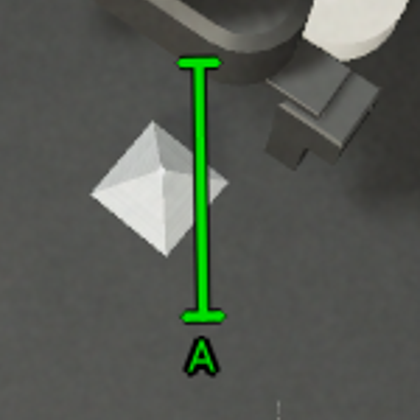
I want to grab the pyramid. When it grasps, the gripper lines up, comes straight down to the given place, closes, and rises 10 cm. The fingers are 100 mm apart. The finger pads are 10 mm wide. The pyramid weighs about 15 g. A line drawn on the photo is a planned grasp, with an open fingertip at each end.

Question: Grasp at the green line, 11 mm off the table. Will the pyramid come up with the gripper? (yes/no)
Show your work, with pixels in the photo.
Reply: Open fingertips: [198, 62] and [203, 316]
Way in: clear.
The fingers overlap it by 9 mm from their tips.
They meet a corner or a slope.
That's too steep for friction to hold.
Answer: no
